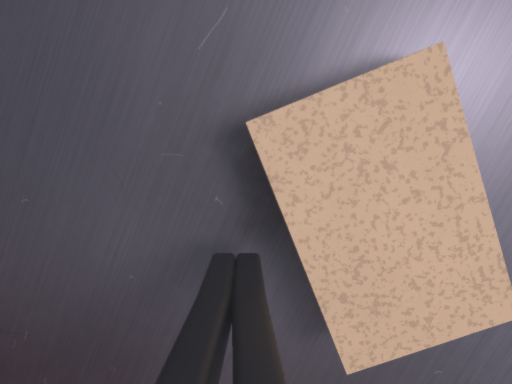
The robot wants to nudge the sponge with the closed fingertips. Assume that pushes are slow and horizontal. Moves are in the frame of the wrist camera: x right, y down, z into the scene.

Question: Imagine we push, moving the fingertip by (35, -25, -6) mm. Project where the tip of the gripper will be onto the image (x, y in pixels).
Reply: (334, 202)

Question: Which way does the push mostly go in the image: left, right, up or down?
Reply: right

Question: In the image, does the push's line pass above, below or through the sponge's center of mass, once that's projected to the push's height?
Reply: Above it

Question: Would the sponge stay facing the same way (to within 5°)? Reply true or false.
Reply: false
